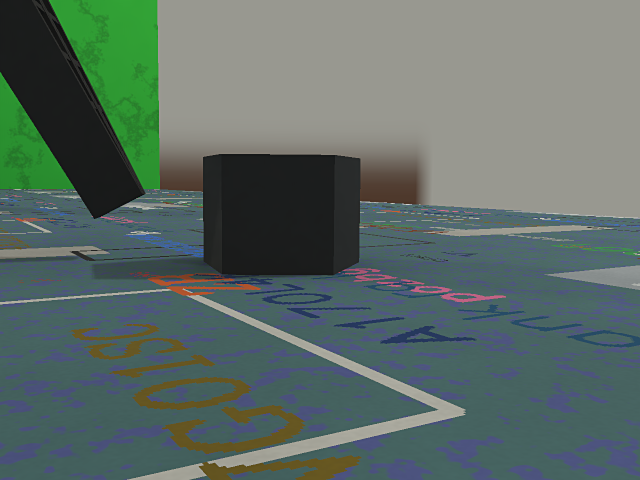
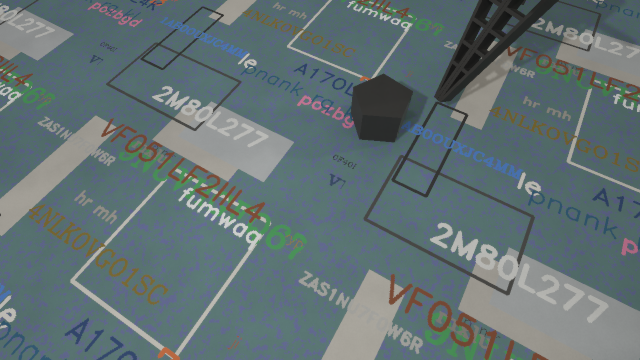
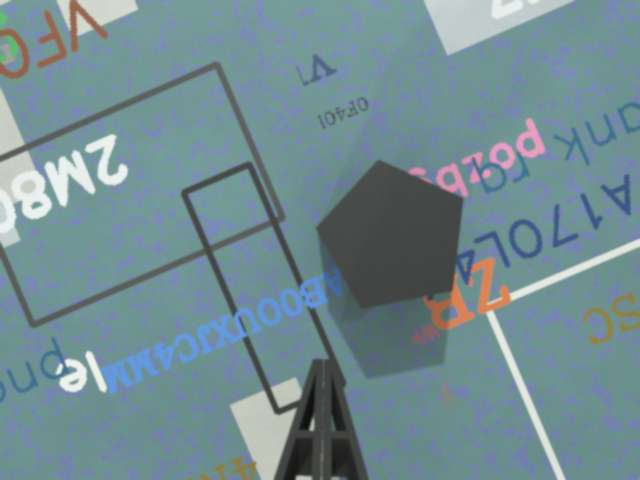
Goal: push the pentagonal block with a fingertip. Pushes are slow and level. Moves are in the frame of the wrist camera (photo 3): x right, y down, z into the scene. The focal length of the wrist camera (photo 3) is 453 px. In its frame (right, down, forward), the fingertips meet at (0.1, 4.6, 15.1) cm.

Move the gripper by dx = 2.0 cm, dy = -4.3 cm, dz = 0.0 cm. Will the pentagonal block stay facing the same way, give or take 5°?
Yes

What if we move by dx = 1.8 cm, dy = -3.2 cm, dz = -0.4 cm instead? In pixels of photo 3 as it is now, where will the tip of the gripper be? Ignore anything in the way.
(378, 281)
